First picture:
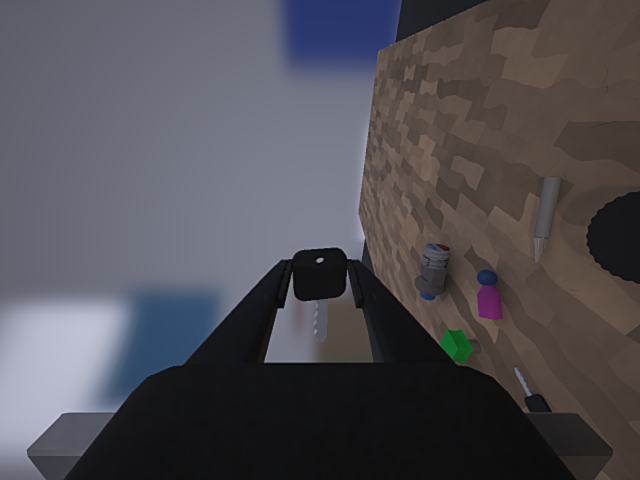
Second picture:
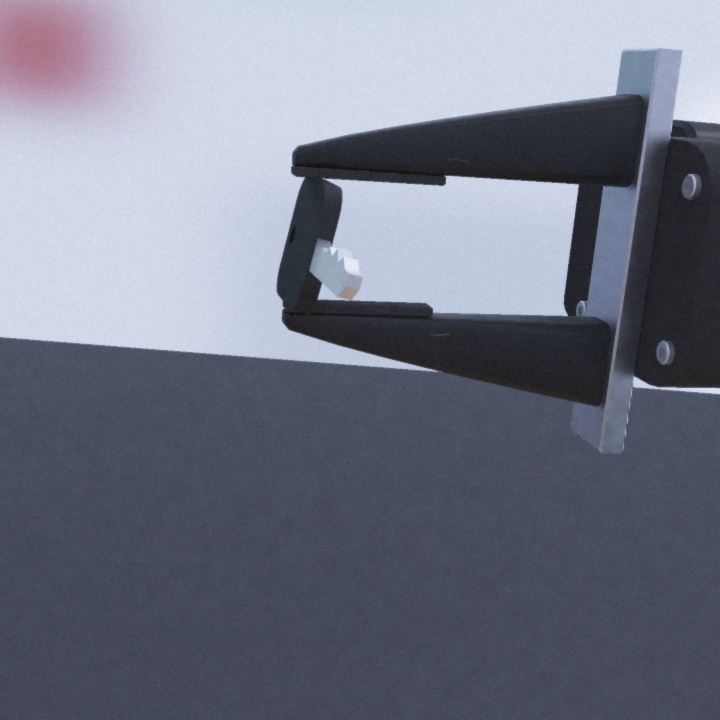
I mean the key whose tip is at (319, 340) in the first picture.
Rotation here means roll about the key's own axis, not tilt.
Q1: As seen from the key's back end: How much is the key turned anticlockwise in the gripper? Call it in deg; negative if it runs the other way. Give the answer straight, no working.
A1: 11
